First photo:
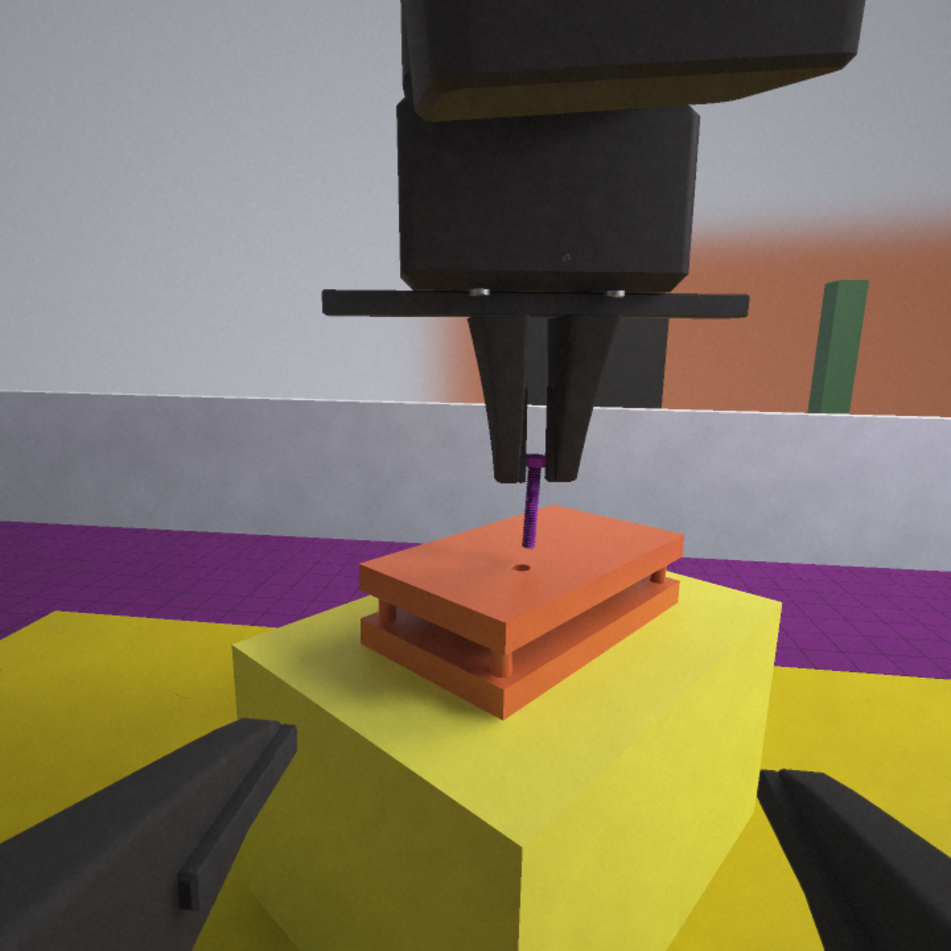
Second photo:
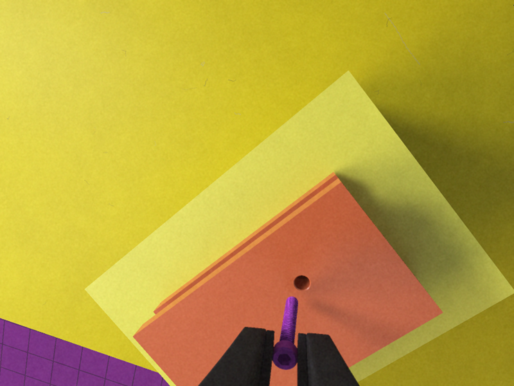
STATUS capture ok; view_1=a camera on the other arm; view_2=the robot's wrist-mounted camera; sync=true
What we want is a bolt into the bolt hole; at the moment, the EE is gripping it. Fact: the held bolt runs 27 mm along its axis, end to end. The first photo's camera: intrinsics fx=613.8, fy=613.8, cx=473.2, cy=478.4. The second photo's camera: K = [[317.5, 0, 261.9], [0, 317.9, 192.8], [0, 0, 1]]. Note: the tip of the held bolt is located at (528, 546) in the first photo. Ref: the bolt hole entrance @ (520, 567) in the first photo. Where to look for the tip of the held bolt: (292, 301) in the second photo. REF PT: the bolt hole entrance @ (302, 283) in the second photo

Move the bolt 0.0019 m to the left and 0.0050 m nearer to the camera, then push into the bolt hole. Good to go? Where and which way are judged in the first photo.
No. Tilt the bolt's back end 2 deg to the left, pivoting on its tip. Then make that move, and slide it straight in.
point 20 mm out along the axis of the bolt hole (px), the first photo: (523, 498)
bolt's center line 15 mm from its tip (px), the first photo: (532, 495)
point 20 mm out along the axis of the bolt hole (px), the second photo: (302, 317)
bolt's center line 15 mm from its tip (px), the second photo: (288, 330)
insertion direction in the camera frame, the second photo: [0.12, -0.19, 0.97]
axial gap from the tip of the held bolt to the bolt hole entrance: 0.0045 m
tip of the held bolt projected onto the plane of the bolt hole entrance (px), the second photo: (292, 294)
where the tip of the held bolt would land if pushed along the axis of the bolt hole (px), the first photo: (527, 561)
